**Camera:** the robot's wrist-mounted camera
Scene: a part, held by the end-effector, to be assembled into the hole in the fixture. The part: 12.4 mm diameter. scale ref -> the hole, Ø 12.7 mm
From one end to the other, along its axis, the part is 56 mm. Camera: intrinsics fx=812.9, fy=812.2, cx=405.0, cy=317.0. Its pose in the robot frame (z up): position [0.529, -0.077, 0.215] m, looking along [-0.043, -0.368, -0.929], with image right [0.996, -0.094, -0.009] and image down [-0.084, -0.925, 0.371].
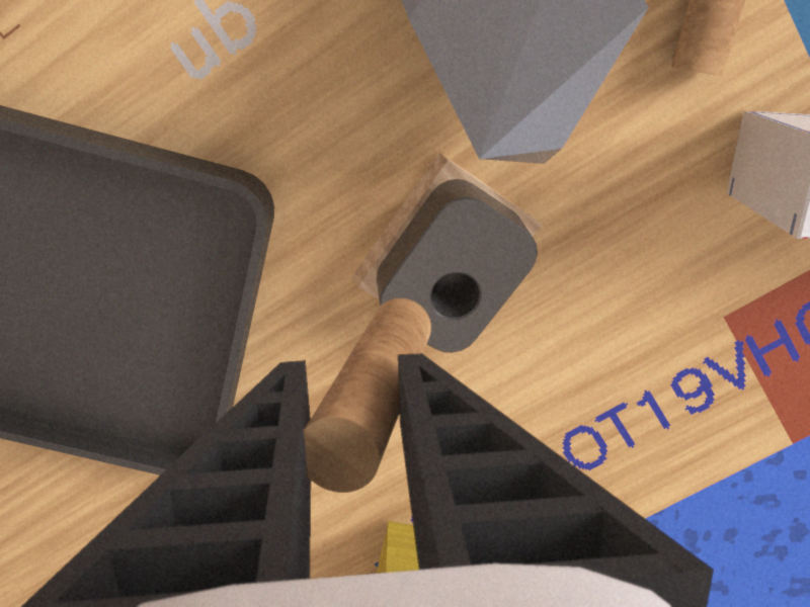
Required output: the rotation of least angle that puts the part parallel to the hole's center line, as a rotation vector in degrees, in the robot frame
[8, 14, 0]
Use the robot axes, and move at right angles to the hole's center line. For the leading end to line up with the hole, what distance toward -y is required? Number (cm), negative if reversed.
1.16
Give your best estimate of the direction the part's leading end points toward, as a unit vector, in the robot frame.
[0.15, -0.06, -0.99]
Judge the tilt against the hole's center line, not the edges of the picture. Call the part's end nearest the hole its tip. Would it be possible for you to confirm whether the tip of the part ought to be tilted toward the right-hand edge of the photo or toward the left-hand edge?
It ought to be tilted toward the left-hand edge.
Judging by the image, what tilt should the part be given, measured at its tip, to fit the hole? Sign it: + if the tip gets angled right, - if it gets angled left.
-12°
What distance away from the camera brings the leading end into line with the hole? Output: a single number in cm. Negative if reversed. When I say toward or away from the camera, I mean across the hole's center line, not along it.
1.41
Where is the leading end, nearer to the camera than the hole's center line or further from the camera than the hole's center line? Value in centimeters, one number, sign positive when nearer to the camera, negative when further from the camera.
1.41
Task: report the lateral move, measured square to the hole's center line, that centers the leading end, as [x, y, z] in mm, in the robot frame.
[15.9, -11.6, -2.3]
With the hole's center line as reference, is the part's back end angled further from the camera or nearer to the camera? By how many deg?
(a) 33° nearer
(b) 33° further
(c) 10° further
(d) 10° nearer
d
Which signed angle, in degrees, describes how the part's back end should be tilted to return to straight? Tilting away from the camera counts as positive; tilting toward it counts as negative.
+10°
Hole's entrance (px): [455, 296]
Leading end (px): [401, 326]
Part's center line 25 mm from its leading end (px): [379, 372]
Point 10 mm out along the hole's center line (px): [461, 312]
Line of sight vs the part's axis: 22°
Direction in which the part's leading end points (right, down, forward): [0.16, -0.33, 0.93]
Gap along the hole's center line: 3.66 cm
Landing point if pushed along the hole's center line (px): [389, 262]
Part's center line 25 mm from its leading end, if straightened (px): [413, 386]
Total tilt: 16°
